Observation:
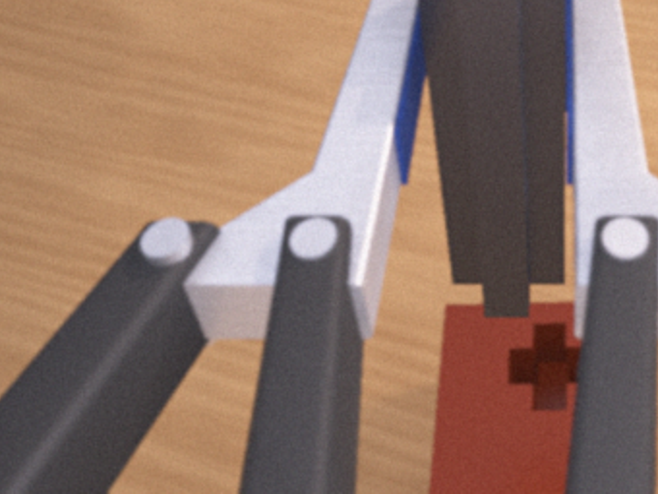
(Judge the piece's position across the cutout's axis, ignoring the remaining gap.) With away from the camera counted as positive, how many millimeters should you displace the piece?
11.3 mm
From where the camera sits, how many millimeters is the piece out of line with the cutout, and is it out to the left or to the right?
5.4 mm, to the left
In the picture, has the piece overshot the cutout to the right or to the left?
It has overshot to the left.
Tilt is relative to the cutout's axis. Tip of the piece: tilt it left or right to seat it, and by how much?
Right by 3°
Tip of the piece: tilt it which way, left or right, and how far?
3° to the right
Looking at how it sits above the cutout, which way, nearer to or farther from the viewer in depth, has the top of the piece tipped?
Away from the viewer
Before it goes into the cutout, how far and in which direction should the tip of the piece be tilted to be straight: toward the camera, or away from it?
7° away from the camera
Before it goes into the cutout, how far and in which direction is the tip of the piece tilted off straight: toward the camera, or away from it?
7° toward the camera
